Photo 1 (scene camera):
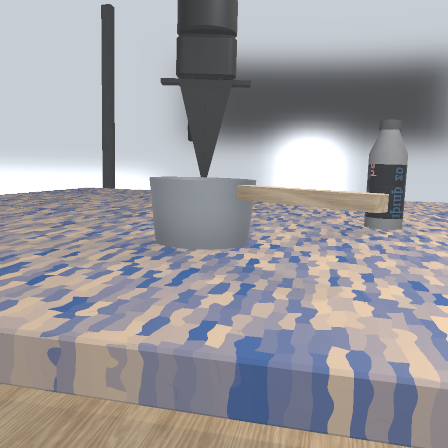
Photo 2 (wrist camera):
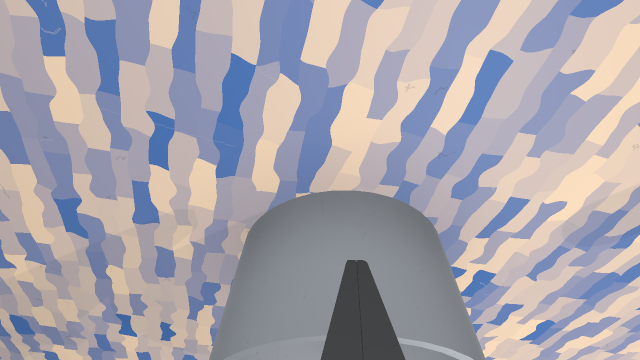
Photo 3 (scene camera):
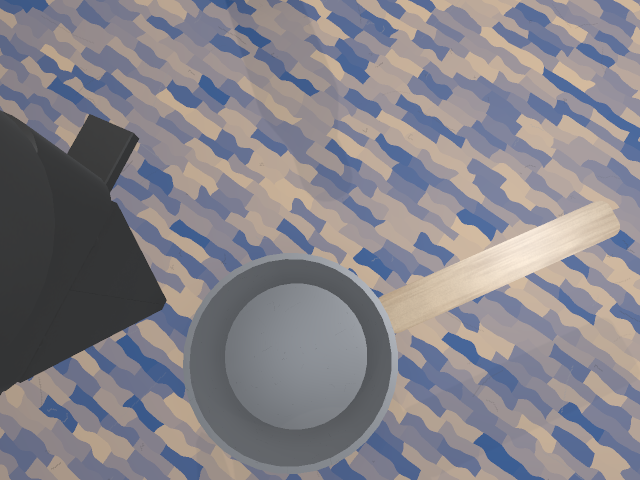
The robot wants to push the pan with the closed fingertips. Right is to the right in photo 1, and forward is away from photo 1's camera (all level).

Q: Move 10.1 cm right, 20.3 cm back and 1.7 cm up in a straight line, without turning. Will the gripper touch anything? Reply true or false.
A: true
